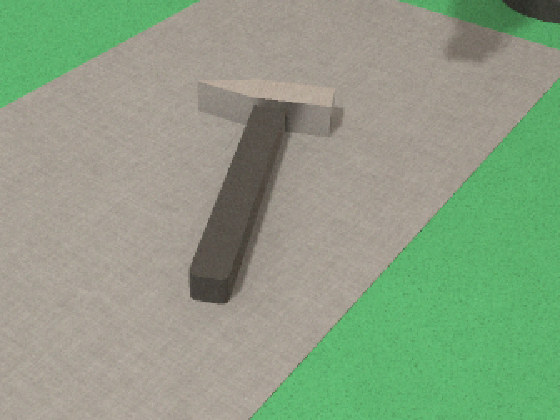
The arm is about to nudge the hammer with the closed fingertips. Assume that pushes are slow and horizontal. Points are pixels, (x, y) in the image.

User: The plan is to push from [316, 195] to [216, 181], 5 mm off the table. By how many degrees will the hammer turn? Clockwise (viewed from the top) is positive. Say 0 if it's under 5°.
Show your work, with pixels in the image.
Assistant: In the image, it goes mostly left.
The center of mass is at [274, 114]. Projected to the push's height, it's at [274, 121].
The push's line passes below the center of mass.
Pushing left, below the center of mass, turns it clockwise.
Answer: 29
